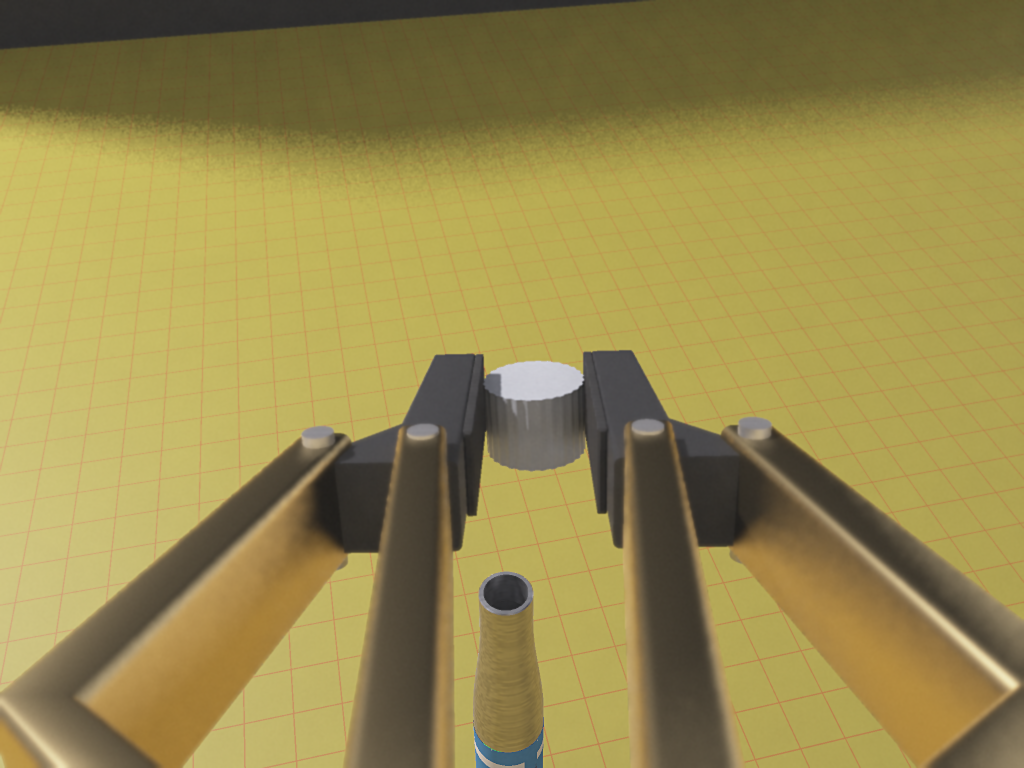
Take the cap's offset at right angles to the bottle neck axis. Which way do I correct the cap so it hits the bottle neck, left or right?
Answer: left
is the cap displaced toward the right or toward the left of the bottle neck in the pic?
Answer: toward the right
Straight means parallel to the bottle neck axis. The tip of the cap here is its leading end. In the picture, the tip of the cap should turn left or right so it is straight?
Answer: left
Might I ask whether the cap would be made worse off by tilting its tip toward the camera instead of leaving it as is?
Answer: Yes
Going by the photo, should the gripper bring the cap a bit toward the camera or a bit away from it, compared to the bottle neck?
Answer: A bit toward the camera, 7 mm.
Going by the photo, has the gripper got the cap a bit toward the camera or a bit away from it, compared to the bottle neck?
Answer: A bit away from the camera, 7 mm.
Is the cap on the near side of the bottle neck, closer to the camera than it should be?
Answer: No
